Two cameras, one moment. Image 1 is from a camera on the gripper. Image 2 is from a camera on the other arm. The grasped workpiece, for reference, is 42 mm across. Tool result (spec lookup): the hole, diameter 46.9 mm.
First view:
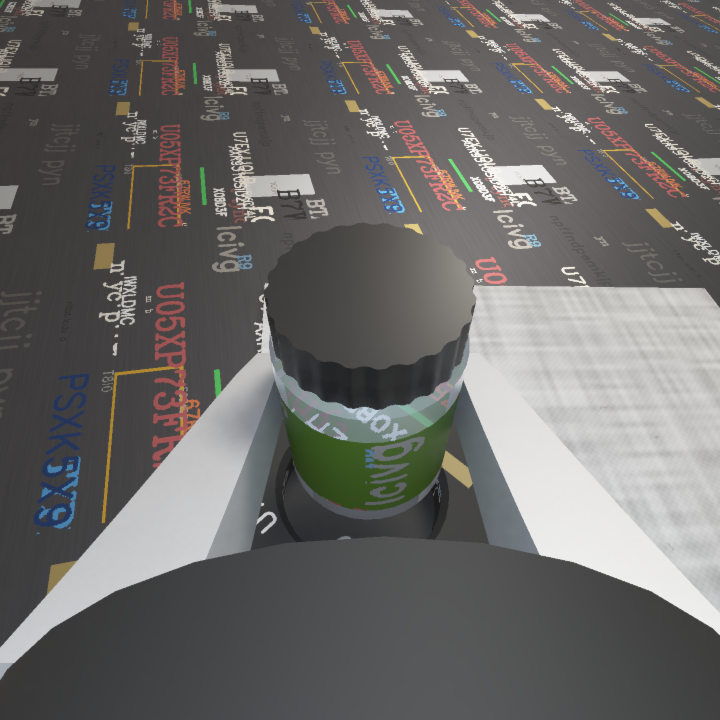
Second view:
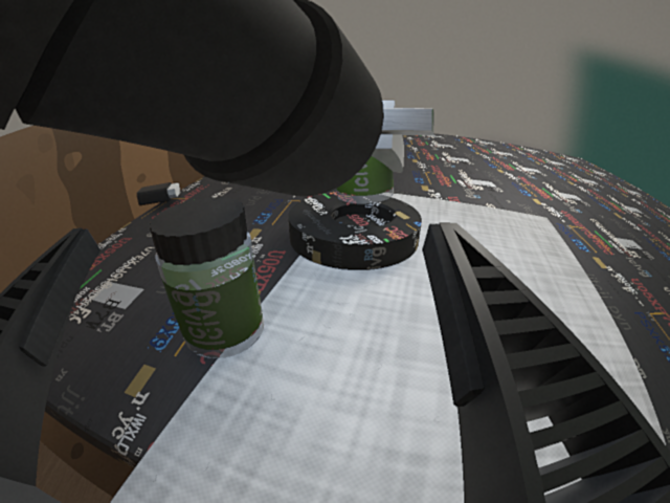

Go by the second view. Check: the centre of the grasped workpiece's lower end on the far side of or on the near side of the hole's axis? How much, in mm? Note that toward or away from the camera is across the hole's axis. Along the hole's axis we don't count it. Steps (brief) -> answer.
The second view: leading end at (365, 196), hole at (362, 212)
The first view: leading end at (367, 450), hole at (363, 484)
Let g be the gap along the axis, d the offset away from the second view's camera, and s the offset to the right in the second view
s ≈ 1.6 mm
In the second view it looks 12.1 mm out along the axis: 0.93 g + 0.37 d = 12.1
In the first view it looks 9.4 mm out along the axis: 0.47 g + 0.79 d + 0.4 s = 9.4
Solving: g = 11.3 mm, d = 4.4 mm
Final answer: far side, 4.4 mm

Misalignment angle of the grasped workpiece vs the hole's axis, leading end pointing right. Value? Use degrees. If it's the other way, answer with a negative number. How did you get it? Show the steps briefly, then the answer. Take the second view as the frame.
Leading end at (365, 196)
20 mm back along its center line: (363, 170)
If it were straight, that would be at (366, 170)
The difference has a component of 2.7 px left
At about 1.39 px/mm, that's 2.7 / 1.39 = 1.9 mm
Its top leans asin(1.9 / 20) = 5° that way, so its leading end points right
Final answer: 5
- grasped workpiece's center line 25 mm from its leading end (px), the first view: (368, 399)
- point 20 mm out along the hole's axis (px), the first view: (370, 448)
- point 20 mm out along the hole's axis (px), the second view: (363, 186)
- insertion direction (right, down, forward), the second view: [0.00, 0.87, 0.49]
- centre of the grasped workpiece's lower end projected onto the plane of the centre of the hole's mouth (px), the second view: (364, 210)
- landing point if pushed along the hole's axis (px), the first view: (363, 469)

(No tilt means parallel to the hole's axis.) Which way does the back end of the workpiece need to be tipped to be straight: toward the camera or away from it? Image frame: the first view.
The back end needs to be tipped away from the camera.

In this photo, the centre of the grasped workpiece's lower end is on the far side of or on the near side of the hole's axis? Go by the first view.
far side
